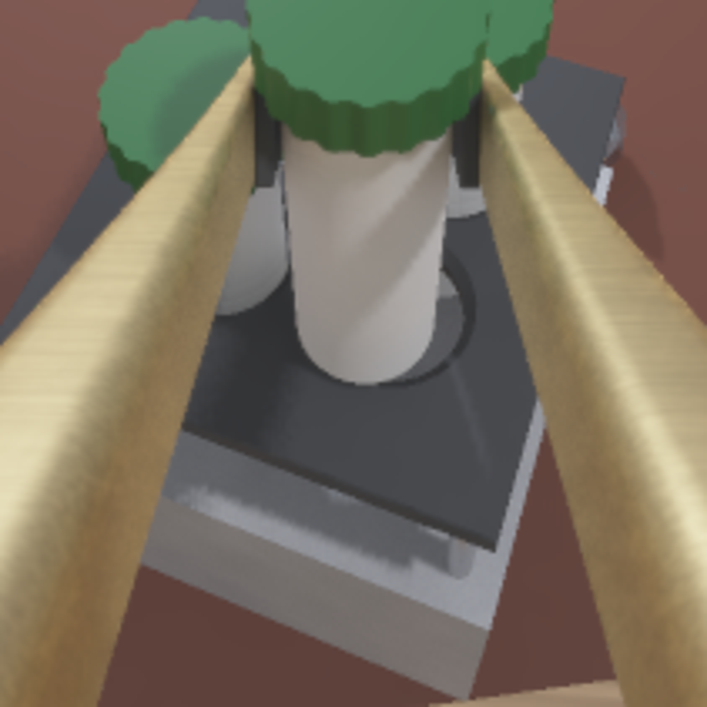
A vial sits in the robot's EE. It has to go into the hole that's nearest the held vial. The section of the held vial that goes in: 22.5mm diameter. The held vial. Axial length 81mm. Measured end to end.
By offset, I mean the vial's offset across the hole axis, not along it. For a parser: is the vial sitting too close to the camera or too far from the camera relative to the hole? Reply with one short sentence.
It is too close to the camera.
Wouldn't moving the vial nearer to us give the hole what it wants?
No
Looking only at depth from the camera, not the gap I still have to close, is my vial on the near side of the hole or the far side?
It's on the near side.
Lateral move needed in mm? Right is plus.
4.3 mm
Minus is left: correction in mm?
4.3 mm
